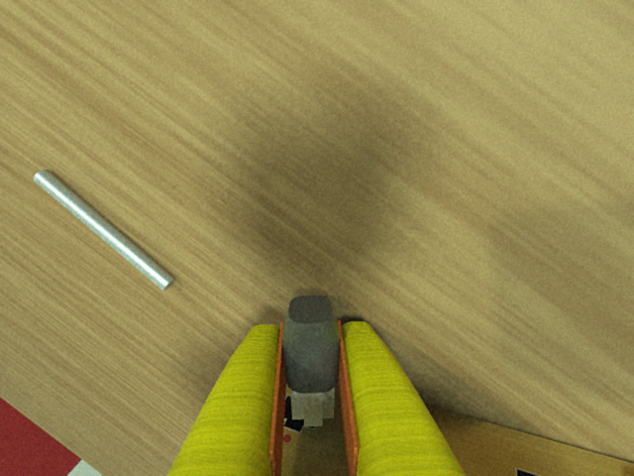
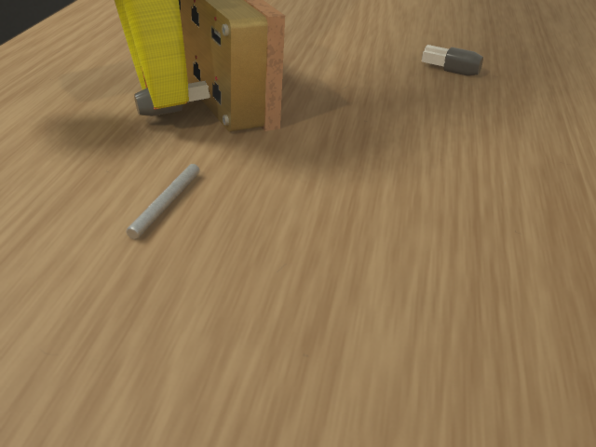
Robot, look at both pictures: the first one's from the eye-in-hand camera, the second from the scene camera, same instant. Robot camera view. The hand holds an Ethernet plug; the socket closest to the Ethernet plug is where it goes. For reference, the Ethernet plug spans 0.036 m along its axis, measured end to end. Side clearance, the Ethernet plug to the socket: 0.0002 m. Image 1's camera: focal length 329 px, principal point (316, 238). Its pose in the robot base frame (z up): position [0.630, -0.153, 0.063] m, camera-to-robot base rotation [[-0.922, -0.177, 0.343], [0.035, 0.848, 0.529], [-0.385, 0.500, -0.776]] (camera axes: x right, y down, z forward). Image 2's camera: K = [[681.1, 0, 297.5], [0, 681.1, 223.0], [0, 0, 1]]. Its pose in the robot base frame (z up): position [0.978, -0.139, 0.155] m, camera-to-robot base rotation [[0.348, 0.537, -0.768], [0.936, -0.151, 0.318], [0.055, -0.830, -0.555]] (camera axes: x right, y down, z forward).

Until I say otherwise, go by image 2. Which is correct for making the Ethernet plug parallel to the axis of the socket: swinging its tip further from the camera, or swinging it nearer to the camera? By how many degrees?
6° further
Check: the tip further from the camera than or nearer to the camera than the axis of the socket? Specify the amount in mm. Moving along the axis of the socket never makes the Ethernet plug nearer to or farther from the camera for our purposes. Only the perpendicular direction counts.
4.3 mm further
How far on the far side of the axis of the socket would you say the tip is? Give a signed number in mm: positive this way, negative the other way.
4.3
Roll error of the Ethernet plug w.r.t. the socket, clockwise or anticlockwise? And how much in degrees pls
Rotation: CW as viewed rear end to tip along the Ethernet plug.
25° anticlockwise
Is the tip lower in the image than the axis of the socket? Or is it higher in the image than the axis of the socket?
Higher
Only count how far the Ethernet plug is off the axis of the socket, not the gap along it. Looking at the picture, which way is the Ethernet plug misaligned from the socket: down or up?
Up
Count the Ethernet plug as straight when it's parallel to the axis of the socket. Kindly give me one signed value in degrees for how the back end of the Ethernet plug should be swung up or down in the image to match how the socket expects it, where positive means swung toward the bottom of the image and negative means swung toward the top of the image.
-3°
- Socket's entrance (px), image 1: (300, 411)
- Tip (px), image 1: (312, 408)
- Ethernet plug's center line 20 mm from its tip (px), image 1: (311, 358)
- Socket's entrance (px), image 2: (216, 94)
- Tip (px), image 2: (206, 91)
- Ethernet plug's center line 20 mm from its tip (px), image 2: (168, 98)
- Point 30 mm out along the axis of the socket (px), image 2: (159, 101)
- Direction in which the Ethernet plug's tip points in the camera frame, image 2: [0.93, -0.23, 0.28]
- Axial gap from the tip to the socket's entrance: 3.6 mm
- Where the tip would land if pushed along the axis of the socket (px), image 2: (213, 90)
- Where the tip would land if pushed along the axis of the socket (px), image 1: (314, 415)
